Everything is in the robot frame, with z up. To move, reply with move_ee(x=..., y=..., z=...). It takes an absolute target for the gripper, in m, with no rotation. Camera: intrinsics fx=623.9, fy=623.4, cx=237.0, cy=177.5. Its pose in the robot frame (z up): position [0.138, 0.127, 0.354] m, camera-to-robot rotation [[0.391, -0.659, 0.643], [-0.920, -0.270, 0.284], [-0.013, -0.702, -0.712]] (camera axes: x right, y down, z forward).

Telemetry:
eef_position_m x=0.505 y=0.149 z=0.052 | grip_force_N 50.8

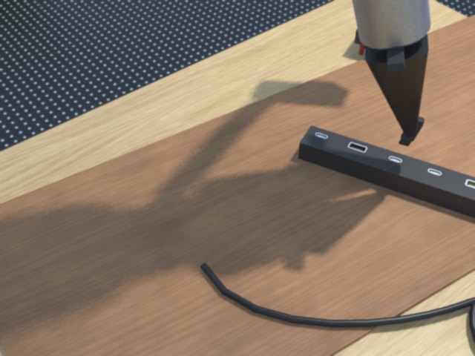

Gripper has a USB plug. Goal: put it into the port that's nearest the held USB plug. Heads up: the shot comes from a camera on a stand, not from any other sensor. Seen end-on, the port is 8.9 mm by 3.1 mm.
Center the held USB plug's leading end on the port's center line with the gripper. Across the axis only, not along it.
move_ee(x=0.505, y=0.152, z=0.052)
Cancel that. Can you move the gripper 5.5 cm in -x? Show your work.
Now at x=0.505 y=0.149 z=0.052
Move by x=-0.055 y=0.000 z=0.000
x: 0.505 - 0.055 = 0.450
y: 0.149 + 0.000 = 0.149
z: 0.052 + 0.000 = 0.052
Final answer: move_ee(x=0.450, y=0.149, z=0.052)
